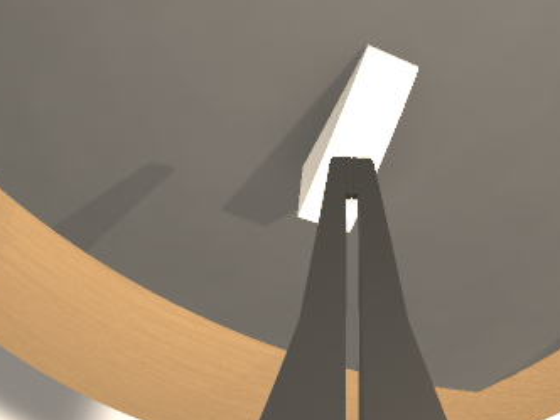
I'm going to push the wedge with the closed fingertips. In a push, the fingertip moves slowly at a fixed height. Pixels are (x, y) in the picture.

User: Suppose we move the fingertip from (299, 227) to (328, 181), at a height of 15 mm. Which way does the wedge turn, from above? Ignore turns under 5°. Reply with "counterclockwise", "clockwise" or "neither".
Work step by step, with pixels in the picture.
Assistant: In the picture, it goes mostly up.
The center of mass is at (347, 152).
The push's line passes through the center of mass.
Pushing up, through the center of mass, slides it with almost no turn.
Answer: neither
